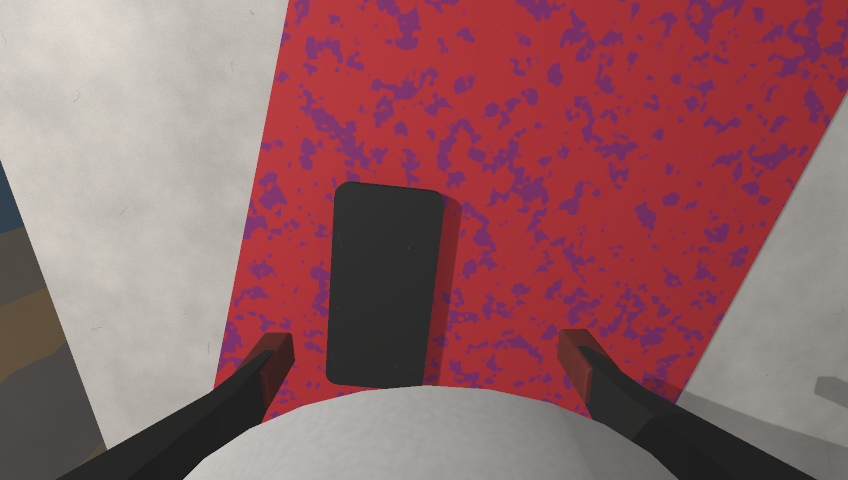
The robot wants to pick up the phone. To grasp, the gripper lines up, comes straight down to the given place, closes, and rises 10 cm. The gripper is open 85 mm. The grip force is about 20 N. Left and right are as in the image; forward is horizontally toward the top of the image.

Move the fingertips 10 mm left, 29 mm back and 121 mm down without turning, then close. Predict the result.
A finger hits the phone on the way in.

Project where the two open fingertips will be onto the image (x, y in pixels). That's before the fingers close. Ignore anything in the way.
[341, 288] and [475, 287]
